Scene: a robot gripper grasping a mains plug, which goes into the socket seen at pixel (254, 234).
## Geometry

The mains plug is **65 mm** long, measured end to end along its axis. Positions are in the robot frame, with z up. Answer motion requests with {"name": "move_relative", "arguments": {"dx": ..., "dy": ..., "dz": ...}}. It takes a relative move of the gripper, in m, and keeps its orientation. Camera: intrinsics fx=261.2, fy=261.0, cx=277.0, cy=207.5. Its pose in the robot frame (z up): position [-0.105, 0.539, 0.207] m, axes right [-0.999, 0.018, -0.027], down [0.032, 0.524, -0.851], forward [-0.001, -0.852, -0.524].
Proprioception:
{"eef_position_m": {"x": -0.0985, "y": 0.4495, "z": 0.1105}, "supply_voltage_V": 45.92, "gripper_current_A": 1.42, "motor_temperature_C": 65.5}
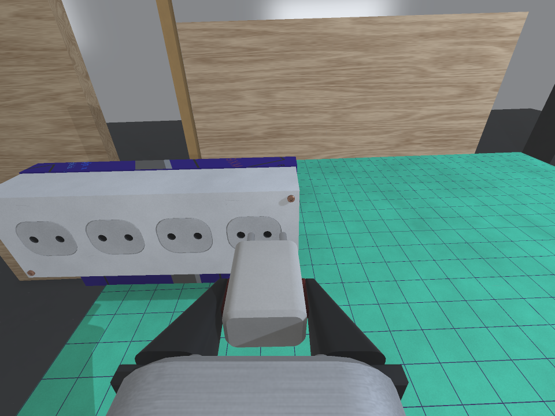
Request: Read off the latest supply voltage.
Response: 45.92 V
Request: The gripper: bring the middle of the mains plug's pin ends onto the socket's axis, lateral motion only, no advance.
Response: {"name": "move_relative", "arguments": {"dx": 0.0108, "dy": -0.0002, "dz": -0.0174}}
